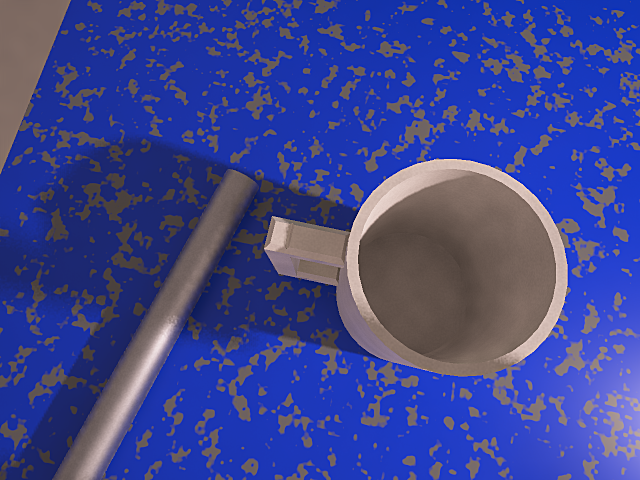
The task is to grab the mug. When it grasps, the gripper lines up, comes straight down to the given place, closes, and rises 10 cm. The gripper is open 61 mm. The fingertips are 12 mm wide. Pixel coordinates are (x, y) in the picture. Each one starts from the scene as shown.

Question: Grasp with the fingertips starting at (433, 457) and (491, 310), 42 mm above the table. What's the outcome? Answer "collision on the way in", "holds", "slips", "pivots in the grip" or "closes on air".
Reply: collision on the way in

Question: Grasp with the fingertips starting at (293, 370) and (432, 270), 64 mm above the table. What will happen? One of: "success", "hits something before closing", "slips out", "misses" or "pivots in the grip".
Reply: success

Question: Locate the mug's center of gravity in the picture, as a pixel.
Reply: (405, 279)

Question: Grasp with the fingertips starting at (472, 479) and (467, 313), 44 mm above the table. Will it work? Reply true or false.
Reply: true

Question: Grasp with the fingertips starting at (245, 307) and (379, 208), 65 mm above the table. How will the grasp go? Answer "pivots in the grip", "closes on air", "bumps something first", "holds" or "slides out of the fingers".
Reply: bumps something first

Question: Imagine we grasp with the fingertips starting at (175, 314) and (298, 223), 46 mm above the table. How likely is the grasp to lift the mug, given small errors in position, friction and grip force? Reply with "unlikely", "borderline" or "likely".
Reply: unlikely
